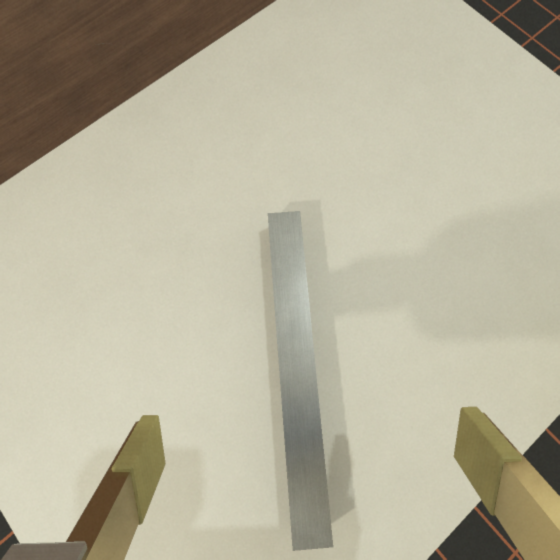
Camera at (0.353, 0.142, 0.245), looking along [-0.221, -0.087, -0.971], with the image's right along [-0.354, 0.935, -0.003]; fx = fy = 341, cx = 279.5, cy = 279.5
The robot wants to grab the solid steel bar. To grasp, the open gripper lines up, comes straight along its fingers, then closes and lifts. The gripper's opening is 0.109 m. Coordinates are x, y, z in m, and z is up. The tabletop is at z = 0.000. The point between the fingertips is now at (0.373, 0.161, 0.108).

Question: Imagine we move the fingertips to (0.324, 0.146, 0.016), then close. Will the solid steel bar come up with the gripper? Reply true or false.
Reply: true

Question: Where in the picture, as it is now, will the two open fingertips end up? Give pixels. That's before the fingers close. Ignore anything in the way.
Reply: (220, 327) and (383, 323)

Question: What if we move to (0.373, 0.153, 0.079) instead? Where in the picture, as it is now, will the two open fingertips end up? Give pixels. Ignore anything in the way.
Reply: (169, 419) and (408, 413)

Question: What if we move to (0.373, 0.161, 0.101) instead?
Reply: (168, 436) and (447, 428)

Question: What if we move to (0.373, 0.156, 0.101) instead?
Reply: (157, 431) and (434, 423)
